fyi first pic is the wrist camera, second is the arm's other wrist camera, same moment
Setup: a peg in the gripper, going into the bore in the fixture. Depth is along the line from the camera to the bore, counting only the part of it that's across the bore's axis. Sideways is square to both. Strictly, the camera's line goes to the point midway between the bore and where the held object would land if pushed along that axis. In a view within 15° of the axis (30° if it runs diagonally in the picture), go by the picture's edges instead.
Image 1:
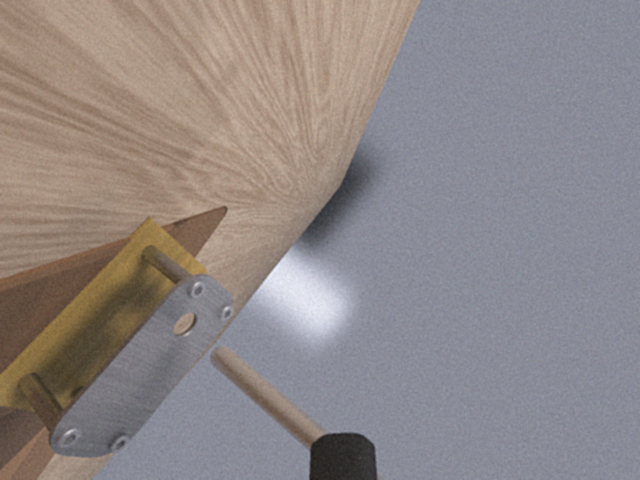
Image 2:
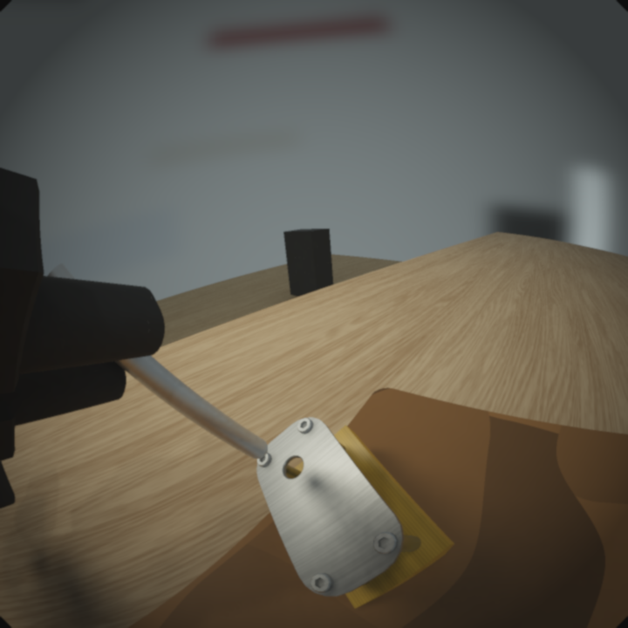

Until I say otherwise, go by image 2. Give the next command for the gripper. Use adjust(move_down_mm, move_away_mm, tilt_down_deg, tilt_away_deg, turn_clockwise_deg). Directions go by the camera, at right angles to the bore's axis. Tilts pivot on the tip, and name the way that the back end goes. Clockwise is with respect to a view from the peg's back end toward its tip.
adjust(-0.3, 0.1, 0, 0, 0)
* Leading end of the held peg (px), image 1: [214, 350]
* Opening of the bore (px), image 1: [185, 325]
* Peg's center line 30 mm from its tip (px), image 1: [294, 420]
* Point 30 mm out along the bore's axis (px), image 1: [257, 386]
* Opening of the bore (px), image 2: [292, 467]
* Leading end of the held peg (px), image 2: [264, 452]
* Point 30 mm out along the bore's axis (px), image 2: [219, 423]
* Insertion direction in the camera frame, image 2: [0.55, 0.68, 0.49]
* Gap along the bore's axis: 13.3 mm
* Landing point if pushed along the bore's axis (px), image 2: [292, 467]
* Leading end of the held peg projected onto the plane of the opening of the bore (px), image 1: [185, 325]
